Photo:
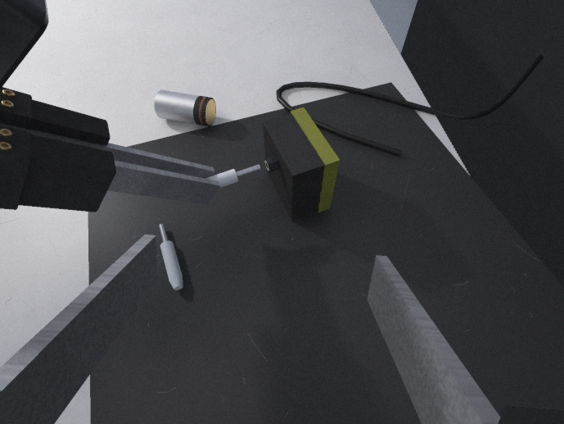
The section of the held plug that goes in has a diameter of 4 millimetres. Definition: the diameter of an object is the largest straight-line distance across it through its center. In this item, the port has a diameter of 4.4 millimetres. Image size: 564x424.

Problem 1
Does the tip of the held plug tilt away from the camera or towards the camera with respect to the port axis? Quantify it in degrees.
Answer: Hard to tell from this view: somewhere between 9 degrees towards and 19 degrees away. A closer look or another angle would help.
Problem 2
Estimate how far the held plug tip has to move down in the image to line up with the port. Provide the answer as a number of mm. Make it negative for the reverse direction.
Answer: 0.6
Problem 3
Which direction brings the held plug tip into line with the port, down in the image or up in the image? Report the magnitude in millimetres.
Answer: Down, 0.6 mm
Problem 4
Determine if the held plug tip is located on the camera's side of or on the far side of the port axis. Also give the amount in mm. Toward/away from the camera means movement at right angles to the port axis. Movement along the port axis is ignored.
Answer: Hard to tell from this view: probably between 7.0 mm to the camera's side and 8.0 mm to the far side. I'd look again from closer, or from another side.
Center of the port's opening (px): [266, 165]
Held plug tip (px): [260, 166]
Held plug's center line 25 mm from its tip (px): [226, 178]
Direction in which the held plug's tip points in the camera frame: [0.92, -0.34, 0.18]
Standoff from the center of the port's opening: 4.2 mm
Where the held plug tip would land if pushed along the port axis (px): [266, 164]
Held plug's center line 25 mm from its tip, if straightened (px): [226, 178]
